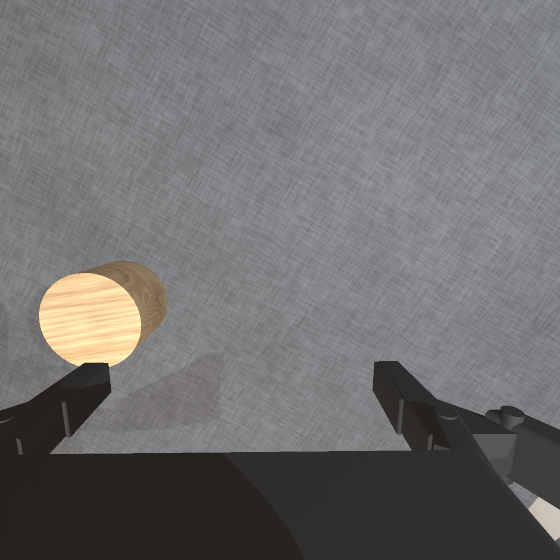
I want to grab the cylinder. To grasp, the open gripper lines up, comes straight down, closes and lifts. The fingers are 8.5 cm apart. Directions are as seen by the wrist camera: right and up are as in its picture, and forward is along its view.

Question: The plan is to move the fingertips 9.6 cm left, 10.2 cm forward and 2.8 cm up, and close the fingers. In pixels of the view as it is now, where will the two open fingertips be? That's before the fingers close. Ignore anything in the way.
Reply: (40, 285) and (176, 285)

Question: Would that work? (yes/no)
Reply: yes

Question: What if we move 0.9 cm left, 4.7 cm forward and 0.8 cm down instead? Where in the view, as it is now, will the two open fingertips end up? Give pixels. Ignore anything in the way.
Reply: (143, 364) and (325, 363)

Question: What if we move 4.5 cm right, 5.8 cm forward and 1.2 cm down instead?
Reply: (260, 366) and (430, 365)

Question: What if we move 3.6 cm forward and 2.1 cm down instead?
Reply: (153, 401) and (349, 400)

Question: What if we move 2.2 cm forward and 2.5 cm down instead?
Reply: (139, 425) and (357, 423)

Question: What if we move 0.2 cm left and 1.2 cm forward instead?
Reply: (121, 367) and (358, 366)

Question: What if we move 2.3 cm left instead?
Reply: (37, 377) and (301, 375)

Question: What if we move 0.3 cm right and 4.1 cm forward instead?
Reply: (164, 350) and (354, 349)

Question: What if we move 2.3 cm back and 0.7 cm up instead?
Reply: (63, 375) and (398, 373)
